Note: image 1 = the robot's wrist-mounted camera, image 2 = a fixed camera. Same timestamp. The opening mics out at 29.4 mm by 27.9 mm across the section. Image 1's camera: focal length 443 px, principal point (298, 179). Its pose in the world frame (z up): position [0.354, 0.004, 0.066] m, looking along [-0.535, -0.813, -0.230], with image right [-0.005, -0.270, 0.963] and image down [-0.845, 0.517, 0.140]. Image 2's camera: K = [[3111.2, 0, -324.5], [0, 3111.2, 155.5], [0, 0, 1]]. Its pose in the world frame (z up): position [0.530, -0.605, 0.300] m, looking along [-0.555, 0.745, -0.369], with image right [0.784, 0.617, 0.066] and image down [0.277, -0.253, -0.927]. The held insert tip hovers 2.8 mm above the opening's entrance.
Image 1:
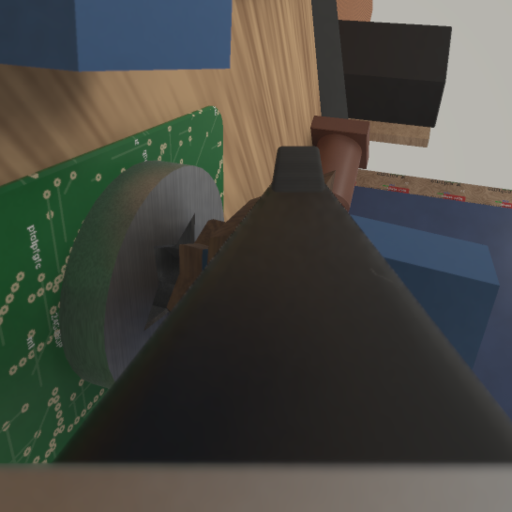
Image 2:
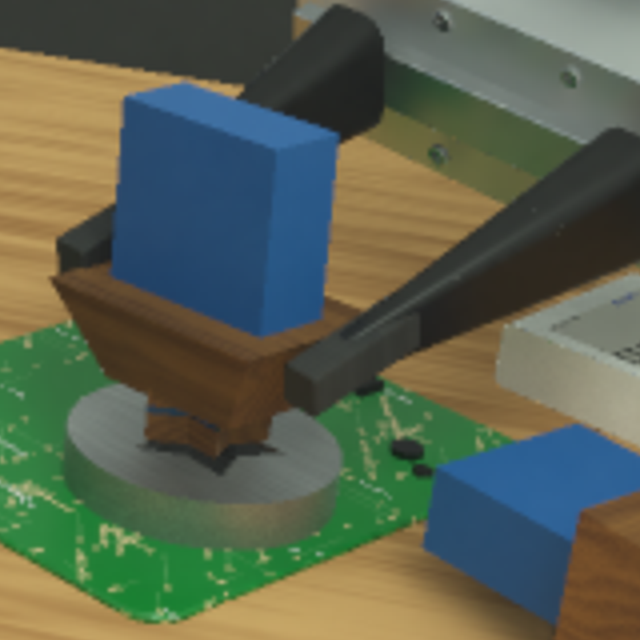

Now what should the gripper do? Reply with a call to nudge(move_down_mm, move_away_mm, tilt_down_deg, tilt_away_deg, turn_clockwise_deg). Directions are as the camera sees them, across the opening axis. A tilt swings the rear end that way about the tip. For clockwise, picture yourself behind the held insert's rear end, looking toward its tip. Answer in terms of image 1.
nudge(2.6, -1.2, -3, -2, -2)

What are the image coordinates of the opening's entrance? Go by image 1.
(178, 275)

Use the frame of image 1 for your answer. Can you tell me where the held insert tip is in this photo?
(192, 267)

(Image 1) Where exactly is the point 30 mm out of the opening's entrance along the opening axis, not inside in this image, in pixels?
(289, 299)

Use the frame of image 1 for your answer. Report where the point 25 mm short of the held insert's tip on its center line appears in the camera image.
(283, 292)

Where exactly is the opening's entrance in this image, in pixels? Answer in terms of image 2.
(204, 439)

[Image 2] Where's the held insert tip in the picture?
(203, 432)

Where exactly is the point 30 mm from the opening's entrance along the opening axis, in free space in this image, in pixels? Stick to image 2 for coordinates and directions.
(222, 308)

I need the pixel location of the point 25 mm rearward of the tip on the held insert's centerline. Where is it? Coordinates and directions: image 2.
(212, 320)

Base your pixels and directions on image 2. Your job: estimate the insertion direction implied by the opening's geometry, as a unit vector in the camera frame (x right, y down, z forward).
[-0.07, 0.93, 0.37]

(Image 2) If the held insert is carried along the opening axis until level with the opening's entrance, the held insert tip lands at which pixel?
(201, 444)

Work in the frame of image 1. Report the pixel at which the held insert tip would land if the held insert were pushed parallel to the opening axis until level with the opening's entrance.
(182, 265)

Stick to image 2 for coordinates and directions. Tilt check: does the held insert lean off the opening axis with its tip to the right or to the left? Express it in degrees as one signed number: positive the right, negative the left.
3.1

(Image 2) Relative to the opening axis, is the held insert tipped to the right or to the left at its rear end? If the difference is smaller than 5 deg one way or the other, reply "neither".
neither
